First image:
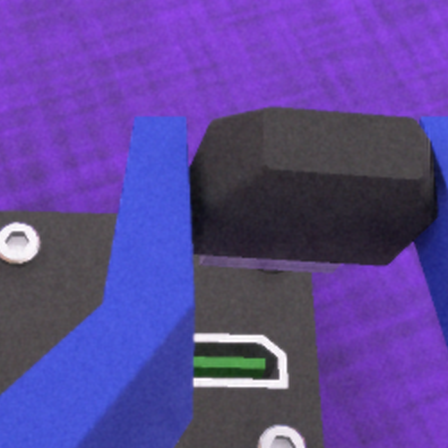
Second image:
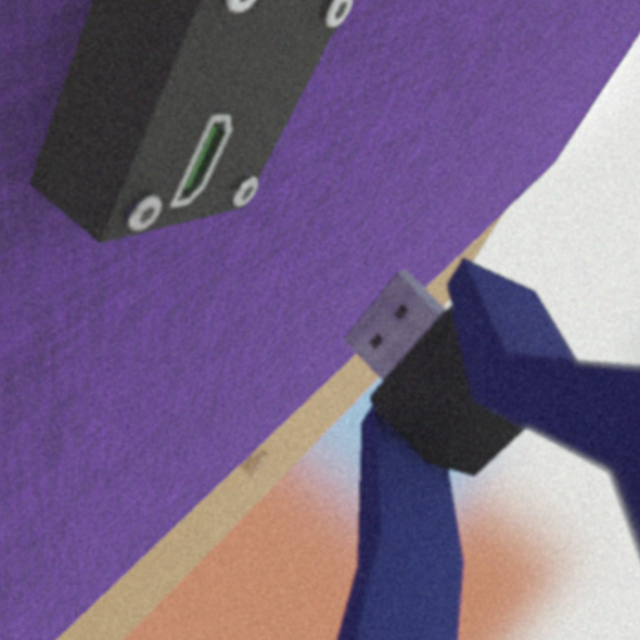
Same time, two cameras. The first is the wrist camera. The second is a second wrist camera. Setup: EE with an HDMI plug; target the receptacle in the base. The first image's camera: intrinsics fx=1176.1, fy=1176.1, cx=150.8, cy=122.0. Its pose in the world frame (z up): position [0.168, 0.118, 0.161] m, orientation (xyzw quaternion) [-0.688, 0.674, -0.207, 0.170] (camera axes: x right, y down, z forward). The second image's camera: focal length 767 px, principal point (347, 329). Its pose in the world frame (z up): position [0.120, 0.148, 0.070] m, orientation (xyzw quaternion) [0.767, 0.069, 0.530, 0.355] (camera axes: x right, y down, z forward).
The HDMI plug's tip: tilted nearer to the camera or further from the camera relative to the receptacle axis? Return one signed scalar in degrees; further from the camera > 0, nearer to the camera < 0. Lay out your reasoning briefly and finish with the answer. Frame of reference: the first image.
If it were straight, the HDMI plug would be seen about 26° from end-on
It's seen about 23° from end-on
Its back end leans 26 - 23 = 3° nearer to the camera, so its tip points further from the camera
=> 3

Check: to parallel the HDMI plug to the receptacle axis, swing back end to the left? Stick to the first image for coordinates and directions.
yes

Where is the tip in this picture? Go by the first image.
(265, 249)

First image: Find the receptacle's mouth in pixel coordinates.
(223, 360)

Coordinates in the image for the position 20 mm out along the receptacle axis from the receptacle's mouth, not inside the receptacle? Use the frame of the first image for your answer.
(242, 301)

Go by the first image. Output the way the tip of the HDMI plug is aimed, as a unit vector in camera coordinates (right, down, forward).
[-0.15, 0.42, 0.90]

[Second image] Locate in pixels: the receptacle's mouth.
(204, 161)

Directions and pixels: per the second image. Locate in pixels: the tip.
(375, 303)

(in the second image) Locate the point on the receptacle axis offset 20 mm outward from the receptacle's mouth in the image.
(300, 237)

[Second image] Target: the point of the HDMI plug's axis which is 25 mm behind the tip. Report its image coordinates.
(497, 428)

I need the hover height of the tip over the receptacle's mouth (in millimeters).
35.3 mm

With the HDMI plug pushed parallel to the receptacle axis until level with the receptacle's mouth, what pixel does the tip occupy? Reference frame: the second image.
(200, 164)

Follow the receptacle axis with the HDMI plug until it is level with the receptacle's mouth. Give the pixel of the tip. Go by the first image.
(227, 363)
